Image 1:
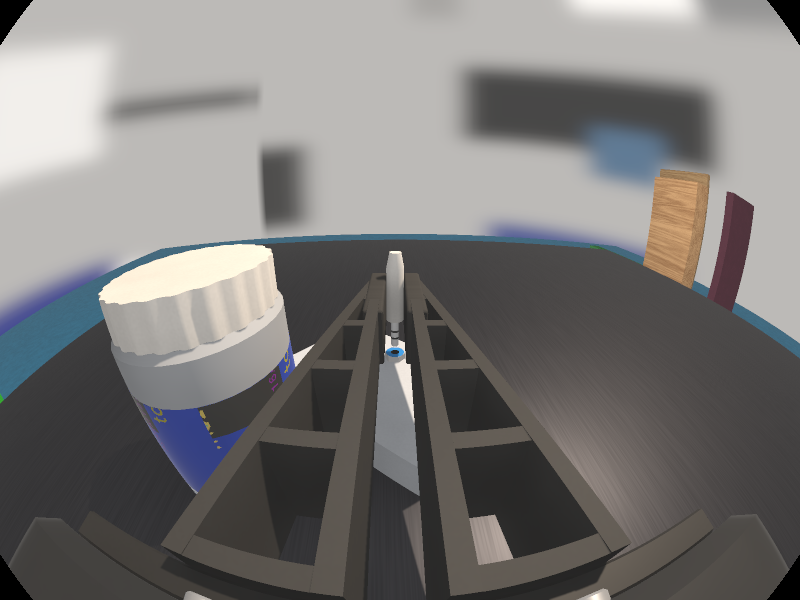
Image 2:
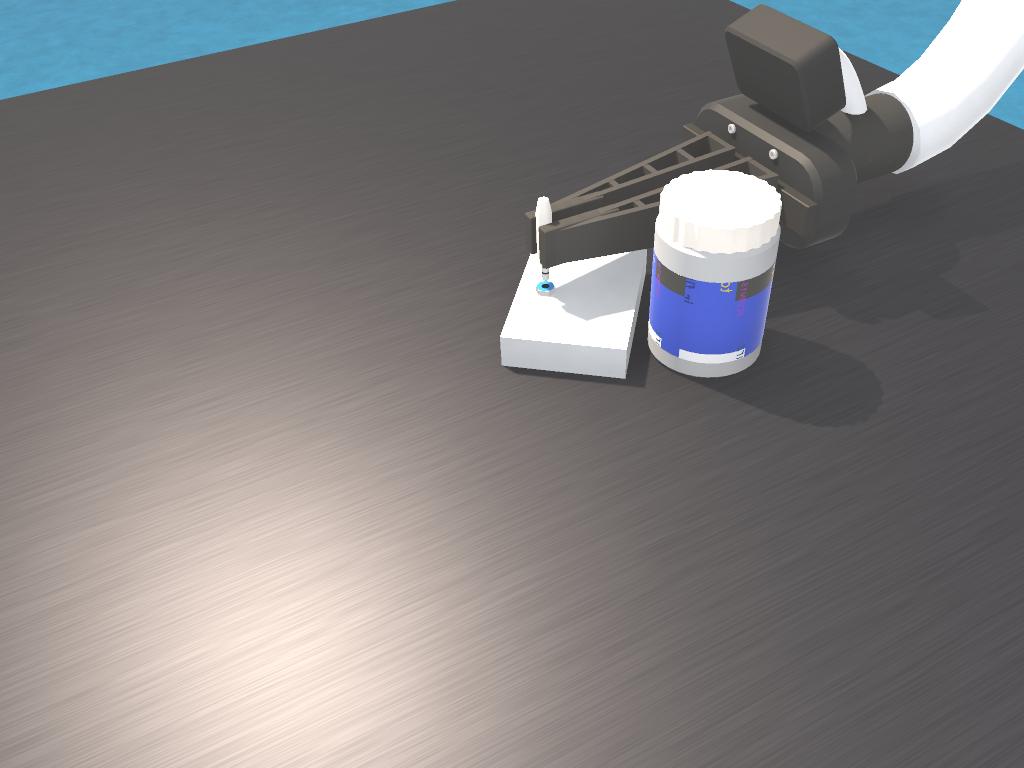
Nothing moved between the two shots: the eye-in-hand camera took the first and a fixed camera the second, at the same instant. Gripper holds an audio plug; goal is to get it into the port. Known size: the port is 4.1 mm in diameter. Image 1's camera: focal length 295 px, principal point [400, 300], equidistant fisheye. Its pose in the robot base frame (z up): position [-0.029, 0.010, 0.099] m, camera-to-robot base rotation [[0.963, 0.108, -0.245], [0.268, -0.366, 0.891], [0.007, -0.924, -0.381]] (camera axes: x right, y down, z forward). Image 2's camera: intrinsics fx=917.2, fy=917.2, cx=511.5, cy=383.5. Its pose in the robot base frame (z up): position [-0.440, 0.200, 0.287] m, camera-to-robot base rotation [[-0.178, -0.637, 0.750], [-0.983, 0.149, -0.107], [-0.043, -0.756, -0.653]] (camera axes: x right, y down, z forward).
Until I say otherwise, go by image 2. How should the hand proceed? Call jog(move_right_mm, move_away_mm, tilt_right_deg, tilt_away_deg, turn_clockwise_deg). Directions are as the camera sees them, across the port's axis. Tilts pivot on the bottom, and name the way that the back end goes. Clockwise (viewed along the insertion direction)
jog(-0.2, -0.1, 0, 0, 0)
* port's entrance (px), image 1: [394, 352]
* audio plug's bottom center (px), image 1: [394, 345]
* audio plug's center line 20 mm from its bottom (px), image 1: [395, 307]
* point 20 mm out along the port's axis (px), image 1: [394, 315]
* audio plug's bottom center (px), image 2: [545, 279]
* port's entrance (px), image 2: [545, 286]
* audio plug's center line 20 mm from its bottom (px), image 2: [544, 245]
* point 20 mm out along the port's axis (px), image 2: [544, 252]
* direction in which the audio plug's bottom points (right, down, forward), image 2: [0.05, 0.76, 0.65]
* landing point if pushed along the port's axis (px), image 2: [545, 286]
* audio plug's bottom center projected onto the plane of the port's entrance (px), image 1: [394, 352]
